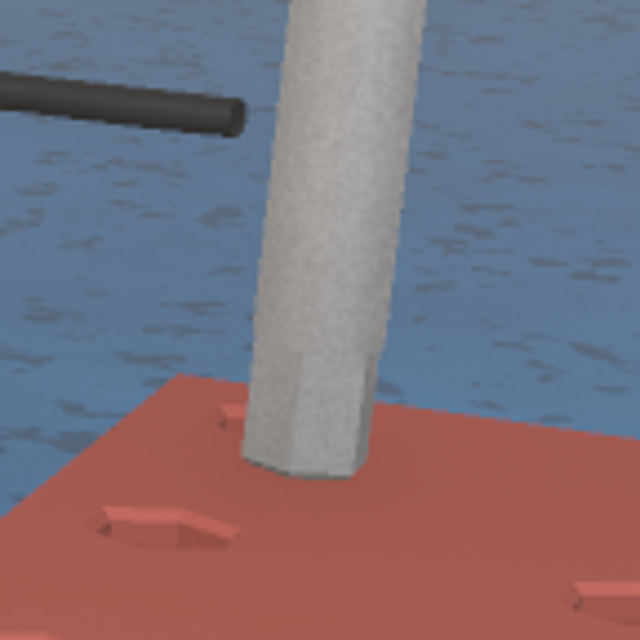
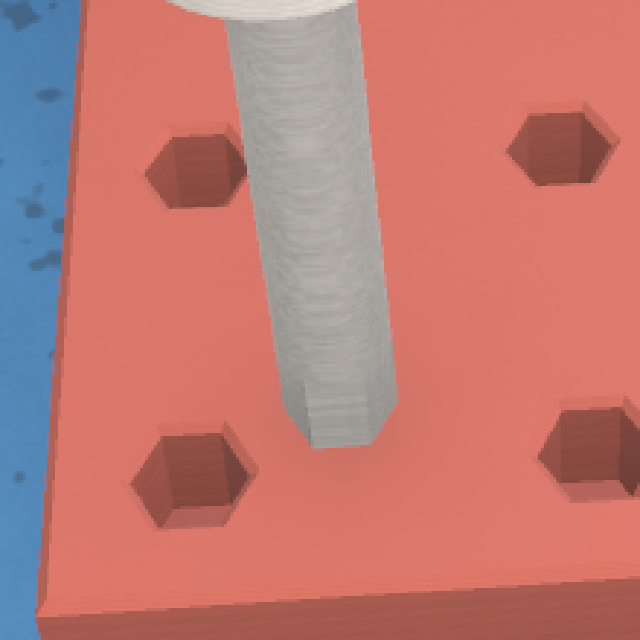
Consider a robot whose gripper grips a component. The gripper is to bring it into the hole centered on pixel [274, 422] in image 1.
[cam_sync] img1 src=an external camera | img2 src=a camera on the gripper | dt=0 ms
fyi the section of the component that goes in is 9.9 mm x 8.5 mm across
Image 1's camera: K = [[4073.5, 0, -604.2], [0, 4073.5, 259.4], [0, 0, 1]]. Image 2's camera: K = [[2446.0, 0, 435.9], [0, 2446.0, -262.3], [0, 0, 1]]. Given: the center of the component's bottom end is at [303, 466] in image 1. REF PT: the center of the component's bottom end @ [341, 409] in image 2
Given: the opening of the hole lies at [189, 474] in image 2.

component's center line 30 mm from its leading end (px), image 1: [348, 81]

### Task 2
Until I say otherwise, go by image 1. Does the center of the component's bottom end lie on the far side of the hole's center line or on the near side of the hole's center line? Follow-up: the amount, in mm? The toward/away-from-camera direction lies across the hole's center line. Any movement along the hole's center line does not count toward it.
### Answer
near side, 14 mm

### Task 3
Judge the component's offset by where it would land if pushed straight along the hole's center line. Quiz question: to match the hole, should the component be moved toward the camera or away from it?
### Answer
Away from it
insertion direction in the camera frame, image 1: [-0.04, 0.97, 0.22]
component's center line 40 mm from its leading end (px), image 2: [301, 93]
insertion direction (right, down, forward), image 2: [0.03, 0.77, 0.64]
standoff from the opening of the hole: 0 mm
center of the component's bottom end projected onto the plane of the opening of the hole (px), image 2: [341, 411]
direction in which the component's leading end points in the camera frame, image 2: [0.05, 0.78, 0.63]
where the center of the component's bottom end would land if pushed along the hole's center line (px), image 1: [302, 470]

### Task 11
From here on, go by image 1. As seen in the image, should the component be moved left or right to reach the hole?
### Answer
Left

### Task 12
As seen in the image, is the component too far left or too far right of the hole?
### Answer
Too far right
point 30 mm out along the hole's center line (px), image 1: [307, 53]
